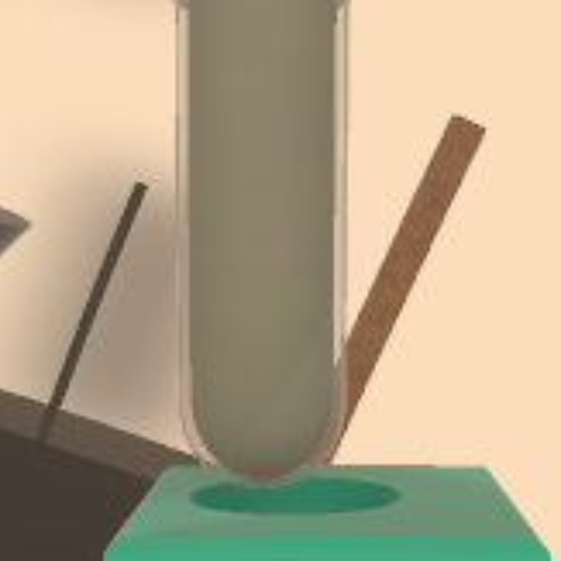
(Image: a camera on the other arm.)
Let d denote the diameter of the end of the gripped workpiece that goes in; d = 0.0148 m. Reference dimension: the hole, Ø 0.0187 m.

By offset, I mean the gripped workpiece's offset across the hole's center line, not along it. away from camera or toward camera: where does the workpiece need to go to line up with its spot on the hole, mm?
toward camera, 4 mm
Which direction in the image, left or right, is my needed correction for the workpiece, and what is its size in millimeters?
Right, 3 mm
